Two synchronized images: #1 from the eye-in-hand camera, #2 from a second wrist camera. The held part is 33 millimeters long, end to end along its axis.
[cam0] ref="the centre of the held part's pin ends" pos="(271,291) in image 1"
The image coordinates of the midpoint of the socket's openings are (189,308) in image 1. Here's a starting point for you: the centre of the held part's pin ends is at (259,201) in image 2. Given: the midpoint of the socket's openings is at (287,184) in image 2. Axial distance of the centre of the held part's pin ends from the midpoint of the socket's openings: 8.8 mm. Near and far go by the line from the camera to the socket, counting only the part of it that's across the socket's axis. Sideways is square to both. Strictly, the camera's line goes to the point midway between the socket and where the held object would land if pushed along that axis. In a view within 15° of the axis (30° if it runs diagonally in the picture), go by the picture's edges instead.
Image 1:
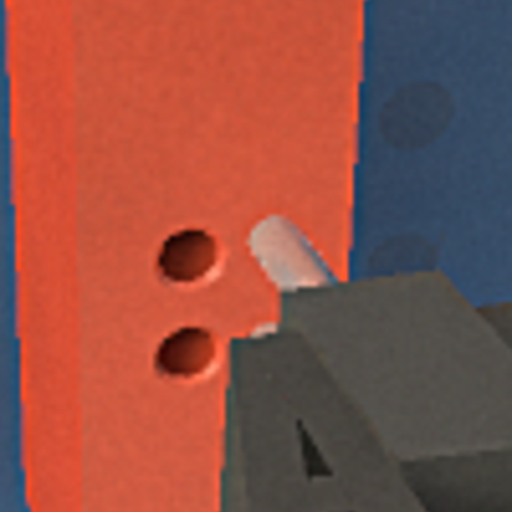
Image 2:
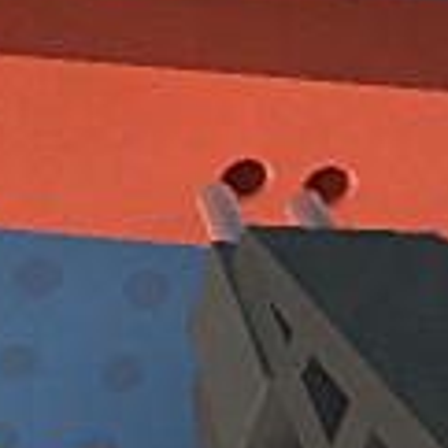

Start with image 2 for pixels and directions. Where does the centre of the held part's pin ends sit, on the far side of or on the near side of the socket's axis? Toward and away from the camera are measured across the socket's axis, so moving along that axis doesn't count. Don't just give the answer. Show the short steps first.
Image 2: leading end at (259,201), socket at (287,184)
Image 1: leading end at (271,291), socket at (189,308)
Let g be the gap along the axis, d the offset away from image 2's camera, and s the offset to the right in image 2
s ≈ -2.9 mm
In image 2 it looks 0.4 mm out along the axis: 0.57 g + 0.82 d + 0.01 s = 0.4
In image 1 it looks 5.0 mm across the axis (right is positive): -0.99 d + 0.17 s = 5.0
Solving: g = 8.7 mm, d = -5.5 mm
Answer: Near side
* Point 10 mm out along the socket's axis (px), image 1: (231,377)
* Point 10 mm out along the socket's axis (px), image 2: (315,239)
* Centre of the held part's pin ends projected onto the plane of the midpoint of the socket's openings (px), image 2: (237,153)
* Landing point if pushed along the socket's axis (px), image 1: (231,234)
